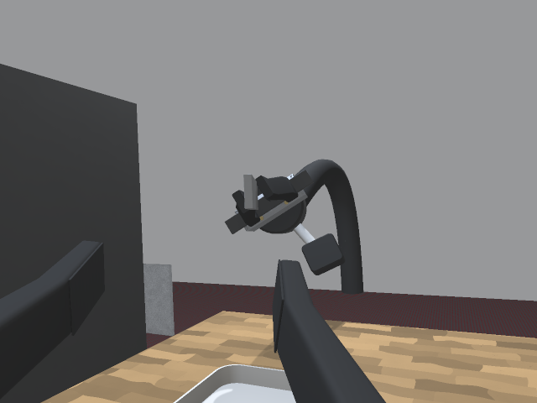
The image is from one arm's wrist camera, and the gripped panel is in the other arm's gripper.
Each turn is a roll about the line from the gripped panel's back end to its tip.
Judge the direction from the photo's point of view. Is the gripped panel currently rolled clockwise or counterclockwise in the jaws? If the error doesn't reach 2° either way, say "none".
clockwise
